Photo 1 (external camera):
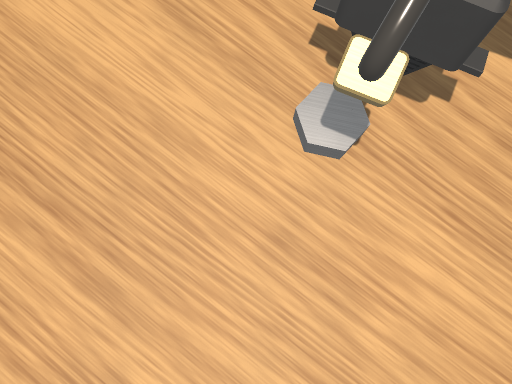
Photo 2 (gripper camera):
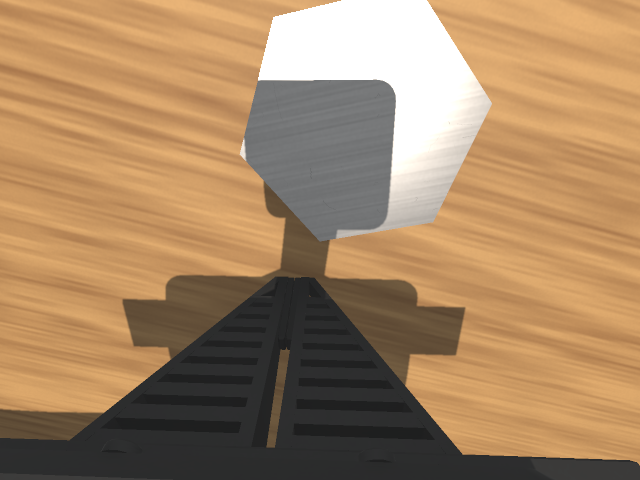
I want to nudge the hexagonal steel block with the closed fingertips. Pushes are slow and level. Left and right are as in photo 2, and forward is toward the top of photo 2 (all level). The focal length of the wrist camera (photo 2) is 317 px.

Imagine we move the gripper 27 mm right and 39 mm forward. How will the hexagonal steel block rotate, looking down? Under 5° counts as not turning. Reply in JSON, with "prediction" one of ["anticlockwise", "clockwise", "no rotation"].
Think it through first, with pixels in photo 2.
The push goes from [295, 282] to [389, 156].
In photo 2, it goes mostly up.
The center of mass is at [357, 128].
The push's line passes right of the center of mass.
Pushing up, right of the center of mass, turns it counterclockwise.
Answer: {"prediction": "anticlockwise"}
